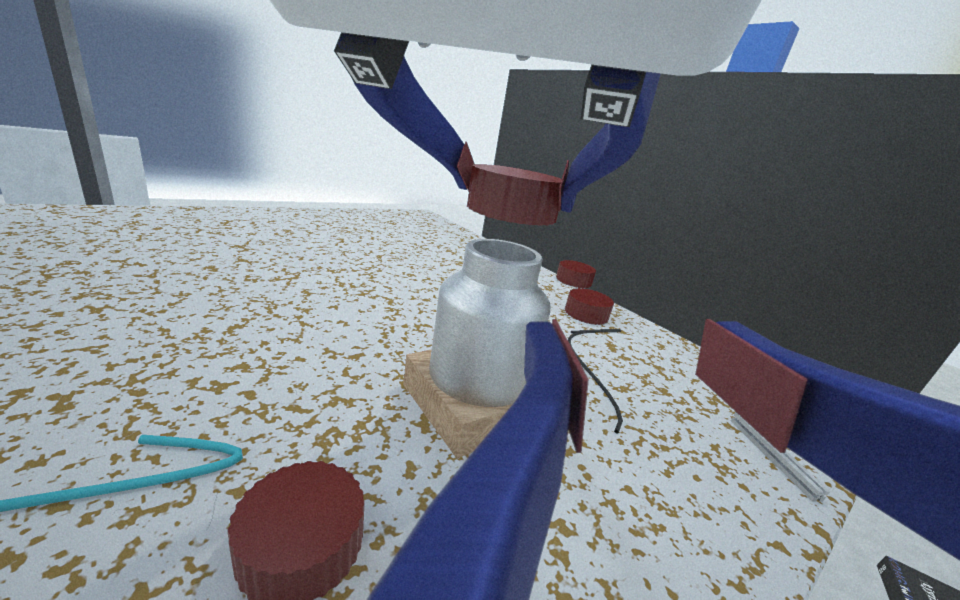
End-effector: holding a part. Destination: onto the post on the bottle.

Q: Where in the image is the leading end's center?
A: (511, 212)
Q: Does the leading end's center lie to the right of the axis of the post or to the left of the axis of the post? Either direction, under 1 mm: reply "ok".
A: ok
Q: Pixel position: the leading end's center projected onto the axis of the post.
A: (511, 212)
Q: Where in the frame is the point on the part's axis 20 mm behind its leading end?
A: (517, 180)
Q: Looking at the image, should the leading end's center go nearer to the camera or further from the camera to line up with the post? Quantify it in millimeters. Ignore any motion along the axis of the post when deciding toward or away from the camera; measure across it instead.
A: Can't tell exactly from this view: somewhere between 8 mm nearer and 2 mm further. A closer look or another angle would help.
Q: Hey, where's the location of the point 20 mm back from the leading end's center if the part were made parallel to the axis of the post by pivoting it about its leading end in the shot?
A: (517, 180)
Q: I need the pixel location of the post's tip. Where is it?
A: (504, 250)
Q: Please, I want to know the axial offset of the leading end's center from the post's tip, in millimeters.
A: 25 mm
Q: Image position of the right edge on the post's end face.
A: (541, 257)
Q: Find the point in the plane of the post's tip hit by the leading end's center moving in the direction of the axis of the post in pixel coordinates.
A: (504, 250)
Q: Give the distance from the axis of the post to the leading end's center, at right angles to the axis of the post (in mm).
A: 0 mm
